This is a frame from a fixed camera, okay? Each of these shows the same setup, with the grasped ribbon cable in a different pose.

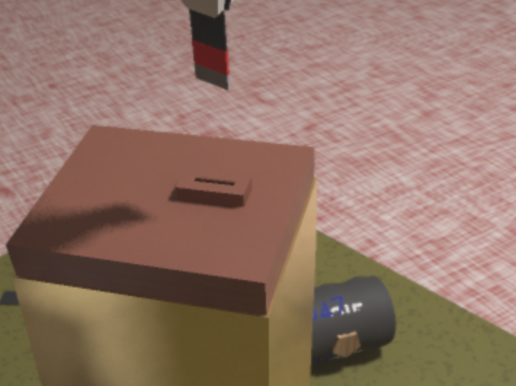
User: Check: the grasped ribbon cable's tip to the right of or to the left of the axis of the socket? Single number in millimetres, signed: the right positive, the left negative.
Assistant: 2.0
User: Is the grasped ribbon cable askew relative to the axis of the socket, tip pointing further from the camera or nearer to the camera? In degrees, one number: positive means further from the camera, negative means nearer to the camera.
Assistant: 0
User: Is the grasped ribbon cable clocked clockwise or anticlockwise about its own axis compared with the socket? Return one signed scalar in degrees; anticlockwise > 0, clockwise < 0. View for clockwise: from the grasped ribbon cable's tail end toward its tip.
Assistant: -25
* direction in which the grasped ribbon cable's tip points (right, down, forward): [0.07, 0.69, 0.72]
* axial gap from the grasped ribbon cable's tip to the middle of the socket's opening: 29.3 mm

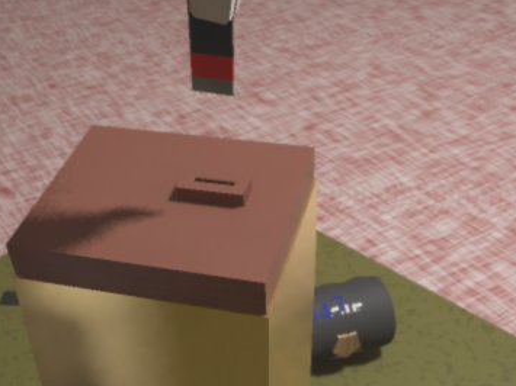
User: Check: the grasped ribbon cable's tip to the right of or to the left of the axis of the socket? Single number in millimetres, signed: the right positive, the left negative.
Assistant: 1.9
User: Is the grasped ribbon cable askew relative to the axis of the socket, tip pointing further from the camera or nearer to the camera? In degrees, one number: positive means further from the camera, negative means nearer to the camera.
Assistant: 0
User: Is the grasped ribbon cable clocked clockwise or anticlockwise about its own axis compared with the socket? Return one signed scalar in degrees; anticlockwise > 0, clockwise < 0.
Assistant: -2
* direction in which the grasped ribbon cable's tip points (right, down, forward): [0.03, 0.70, 0.71]
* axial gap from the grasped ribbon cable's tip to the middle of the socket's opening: 26.9 mm

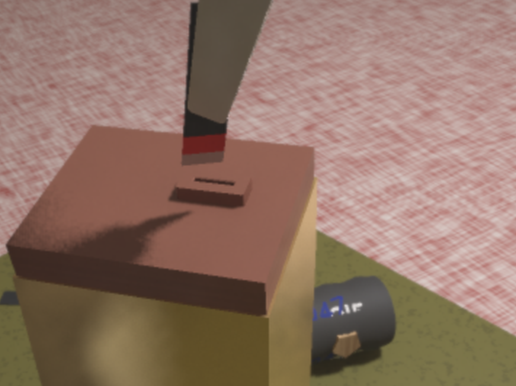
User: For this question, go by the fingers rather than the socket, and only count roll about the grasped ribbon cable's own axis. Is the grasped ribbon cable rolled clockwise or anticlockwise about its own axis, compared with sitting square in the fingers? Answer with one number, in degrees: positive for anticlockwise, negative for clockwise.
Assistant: 28
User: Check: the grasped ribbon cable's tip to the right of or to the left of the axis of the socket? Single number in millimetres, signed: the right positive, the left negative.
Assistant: -2.6
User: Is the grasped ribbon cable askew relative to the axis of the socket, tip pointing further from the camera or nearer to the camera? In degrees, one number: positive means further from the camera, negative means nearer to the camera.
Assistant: 14
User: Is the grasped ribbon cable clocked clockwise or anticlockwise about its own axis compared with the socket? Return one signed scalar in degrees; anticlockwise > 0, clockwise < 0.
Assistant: 28
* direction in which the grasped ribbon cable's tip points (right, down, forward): [-0.08, 0.52, 0.85]
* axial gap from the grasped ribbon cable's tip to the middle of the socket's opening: 10.5 mm

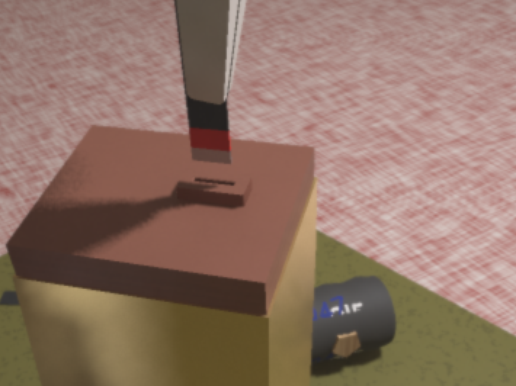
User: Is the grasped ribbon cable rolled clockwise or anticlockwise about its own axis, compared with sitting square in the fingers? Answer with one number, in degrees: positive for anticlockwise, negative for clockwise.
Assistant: 0
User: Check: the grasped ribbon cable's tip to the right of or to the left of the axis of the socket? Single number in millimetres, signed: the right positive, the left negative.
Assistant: 0.0
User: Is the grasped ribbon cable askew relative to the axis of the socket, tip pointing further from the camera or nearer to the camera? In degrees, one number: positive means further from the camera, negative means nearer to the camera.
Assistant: 0
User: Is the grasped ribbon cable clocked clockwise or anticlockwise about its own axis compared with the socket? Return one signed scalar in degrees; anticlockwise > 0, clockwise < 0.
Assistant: 0
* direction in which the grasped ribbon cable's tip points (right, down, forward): [0.07, 0.69, 0.72]
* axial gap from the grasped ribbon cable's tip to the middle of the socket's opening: 6.4 mm

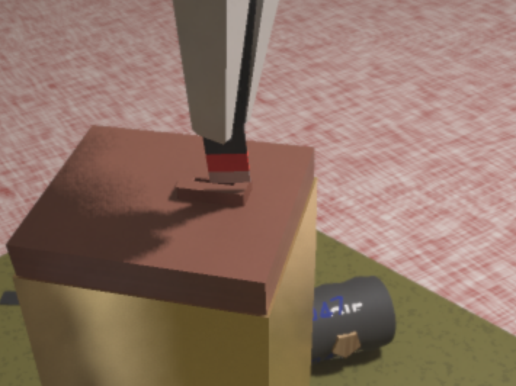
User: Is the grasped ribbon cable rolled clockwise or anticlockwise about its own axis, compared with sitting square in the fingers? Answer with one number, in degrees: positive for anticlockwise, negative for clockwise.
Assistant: 24
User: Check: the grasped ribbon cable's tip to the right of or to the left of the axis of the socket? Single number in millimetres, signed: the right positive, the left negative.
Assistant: 4.4
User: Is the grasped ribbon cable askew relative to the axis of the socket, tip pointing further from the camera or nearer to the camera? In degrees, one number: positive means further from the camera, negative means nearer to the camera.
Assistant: 8
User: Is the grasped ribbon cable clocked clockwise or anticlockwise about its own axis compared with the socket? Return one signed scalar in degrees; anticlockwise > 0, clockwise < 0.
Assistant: 11
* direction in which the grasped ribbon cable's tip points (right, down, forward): [0.12, 0.58, 0.80]
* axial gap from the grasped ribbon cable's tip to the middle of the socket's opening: 2.4 mm

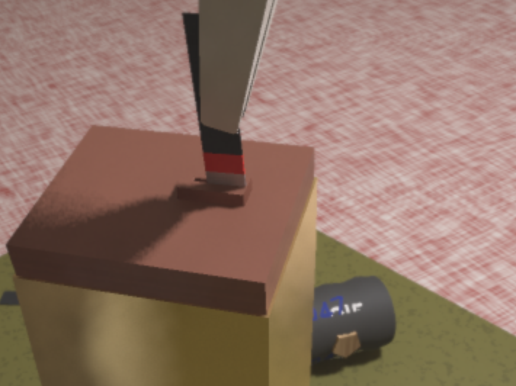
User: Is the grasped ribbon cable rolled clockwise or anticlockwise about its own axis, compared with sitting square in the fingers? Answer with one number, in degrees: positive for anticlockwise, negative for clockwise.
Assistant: 1
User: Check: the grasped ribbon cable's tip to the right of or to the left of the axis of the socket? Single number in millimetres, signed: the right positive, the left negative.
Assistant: 3.4
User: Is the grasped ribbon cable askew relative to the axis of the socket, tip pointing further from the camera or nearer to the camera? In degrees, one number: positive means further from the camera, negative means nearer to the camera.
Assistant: 1
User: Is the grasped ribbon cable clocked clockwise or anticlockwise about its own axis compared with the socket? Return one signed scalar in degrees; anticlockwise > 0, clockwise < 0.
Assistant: 0
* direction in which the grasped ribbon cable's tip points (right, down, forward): [0.11, 0.67, 0.73]
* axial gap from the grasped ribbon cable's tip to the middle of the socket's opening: 0.3 mm

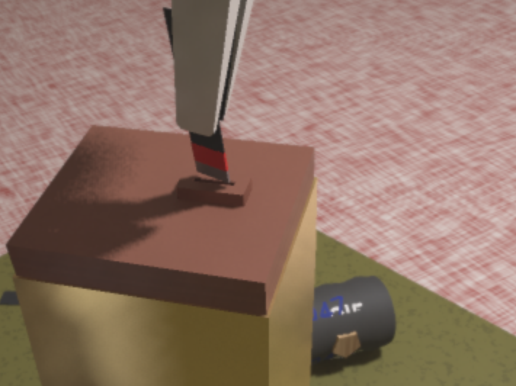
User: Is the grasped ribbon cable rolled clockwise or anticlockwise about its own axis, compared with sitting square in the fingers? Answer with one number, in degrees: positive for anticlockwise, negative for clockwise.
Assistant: -20
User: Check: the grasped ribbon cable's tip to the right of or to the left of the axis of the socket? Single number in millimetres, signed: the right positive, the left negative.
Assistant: 0.0
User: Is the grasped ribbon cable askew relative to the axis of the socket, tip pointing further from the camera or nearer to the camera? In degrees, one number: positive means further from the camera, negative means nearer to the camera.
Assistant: 4
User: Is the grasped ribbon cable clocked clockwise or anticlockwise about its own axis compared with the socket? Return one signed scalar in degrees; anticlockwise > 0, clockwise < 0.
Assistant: -20
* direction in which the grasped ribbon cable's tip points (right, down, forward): [0.14, 0.63, 0.76]
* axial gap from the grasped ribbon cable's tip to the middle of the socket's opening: 1.5 mm

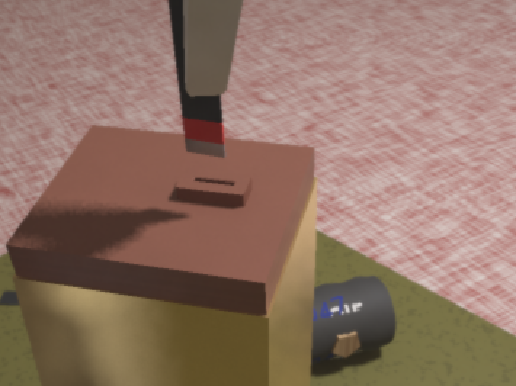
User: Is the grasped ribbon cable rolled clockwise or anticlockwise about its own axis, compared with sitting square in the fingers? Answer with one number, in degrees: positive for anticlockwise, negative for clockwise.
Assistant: -32
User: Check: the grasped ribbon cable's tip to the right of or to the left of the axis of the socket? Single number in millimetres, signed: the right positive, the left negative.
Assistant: -1.4
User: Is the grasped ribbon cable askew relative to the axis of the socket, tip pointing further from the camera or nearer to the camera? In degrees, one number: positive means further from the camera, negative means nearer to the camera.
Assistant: 0
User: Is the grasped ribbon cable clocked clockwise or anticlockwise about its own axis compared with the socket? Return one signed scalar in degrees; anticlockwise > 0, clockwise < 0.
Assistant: -5
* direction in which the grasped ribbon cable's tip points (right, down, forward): [0.07, 0.69, 0.72]
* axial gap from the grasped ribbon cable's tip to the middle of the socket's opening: 12.0 mm
